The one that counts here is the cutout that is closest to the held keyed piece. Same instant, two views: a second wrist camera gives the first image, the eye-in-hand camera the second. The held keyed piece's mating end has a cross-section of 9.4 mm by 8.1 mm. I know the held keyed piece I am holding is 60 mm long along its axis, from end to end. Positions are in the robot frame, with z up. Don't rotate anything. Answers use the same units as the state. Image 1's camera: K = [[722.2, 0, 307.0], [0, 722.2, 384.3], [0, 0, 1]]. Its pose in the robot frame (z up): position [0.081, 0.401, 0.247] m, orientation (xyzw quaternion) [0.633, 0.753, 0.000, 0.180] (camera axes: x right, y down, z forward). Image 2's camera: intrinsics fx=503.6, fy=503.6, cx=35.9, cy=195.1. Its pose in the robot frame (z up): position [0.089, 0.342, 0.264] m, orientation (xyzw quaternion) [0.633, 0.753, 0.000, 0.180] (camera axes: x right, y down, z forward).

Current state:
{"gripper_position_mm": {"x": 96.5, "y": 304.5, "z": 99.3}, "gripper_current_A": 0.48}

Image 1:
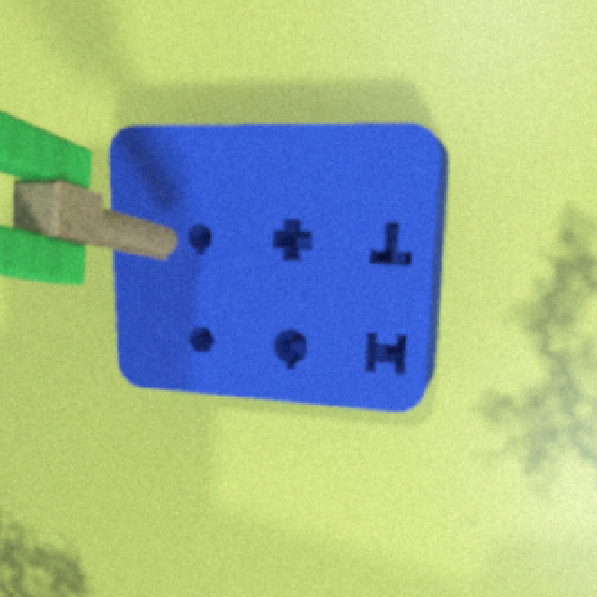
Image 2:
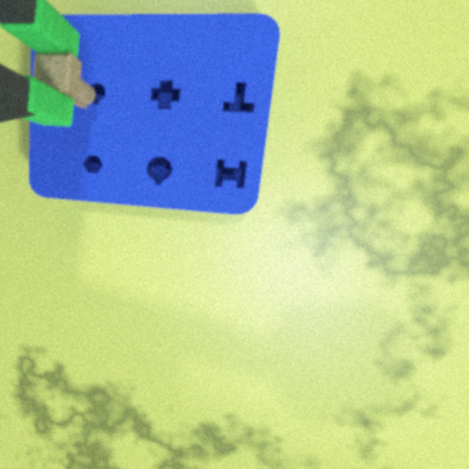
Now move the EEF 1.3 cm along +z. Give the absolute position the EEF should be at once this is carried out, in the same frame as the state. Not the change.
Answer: {"x": 96.5, "y": 304.5, "z": 112.3}
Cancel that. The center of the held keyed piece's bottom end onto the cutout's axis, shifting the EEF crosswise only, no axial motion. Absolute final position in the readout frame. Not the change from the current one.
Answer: {"x": 96.2, "y": 305.2, "z": 99.3}
